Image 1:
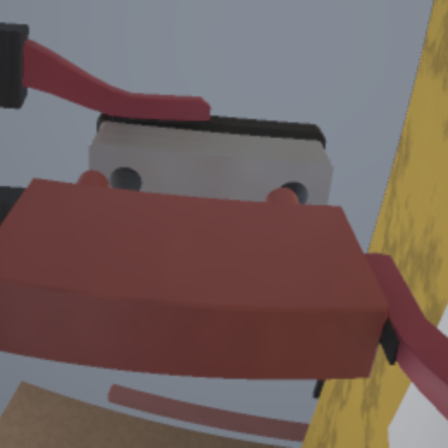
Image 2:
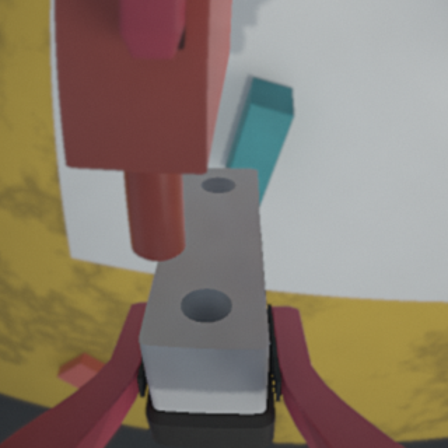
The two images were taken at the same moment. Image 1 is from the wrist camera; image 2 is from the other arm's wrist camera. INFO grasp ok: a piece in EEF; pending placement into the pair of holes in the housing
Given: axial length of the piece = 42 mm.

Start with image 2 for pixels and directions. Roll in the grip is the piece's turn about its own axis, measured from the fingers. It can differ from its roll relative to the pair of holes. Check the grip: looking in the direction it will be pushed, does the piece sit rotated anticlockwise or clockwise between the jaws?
It sits rotated clockwise between the jaws.
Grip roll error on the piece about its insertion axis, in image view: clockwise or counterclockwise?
clockwise
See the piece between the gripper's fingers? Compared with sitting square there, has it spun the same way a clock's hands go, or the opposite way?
It has spun the same way as a clock's hands, by 5°.
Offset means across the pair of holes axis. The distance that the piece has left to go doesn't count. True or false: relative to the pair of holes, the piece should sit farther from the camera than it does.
True
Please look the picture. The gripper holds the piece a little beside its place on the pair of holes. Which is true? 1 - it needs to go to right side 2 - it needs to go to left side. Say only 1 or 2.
1
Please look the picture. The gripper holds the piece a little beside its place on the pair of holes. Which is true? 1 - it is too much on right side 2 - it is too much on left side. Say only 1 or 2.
2
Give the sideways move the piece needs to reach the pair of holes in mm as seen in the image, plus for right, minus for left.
+5 mm
